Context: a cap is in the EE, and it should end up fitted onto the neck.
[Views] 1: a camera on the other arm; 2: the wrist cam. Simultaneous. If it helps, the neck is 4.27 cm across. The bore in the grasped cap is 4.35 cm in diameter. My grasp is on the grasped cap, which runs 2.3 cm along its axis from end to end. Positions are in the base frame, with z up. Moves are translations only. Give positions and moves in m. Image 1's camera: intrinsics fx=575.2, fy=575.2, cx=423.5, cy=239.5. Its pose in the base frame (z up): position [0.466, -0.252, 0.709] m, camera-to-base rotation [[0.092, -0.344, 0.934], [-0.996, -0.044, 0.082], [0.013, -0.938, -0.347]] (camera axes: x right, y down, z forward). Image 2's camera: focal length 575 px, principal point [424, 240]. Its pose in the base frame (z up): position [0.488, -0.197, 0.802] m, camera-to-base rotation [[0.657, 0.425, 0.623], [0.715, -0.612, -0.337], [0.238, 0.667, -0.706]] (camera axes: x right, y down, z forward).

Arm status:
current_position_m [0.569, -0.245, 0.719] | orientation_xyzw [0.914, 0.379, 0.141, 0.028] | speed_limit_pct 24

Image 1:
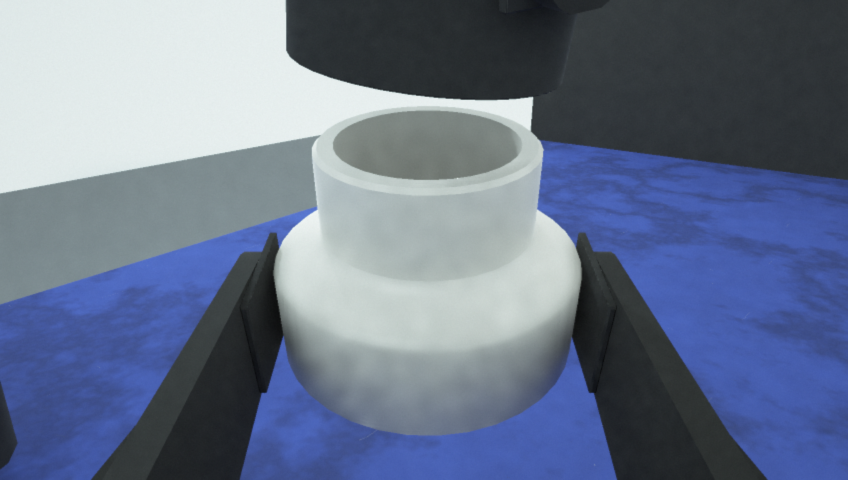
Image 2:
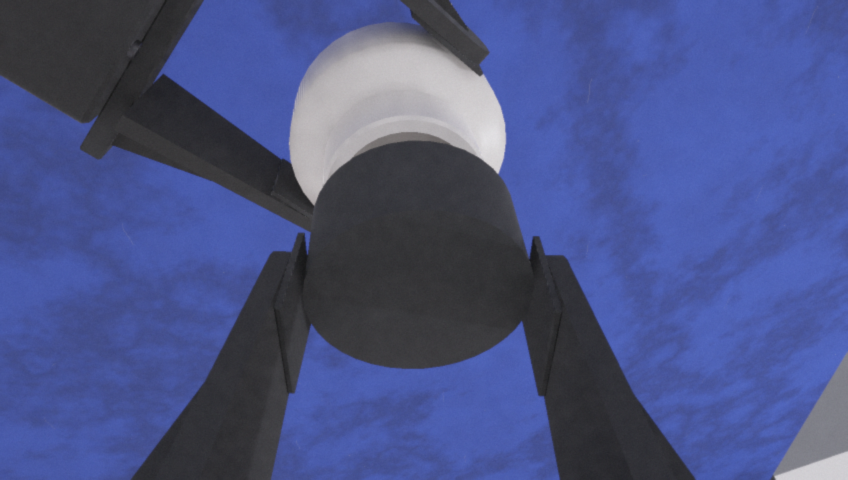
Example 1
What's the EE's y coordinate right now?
-0.245 m
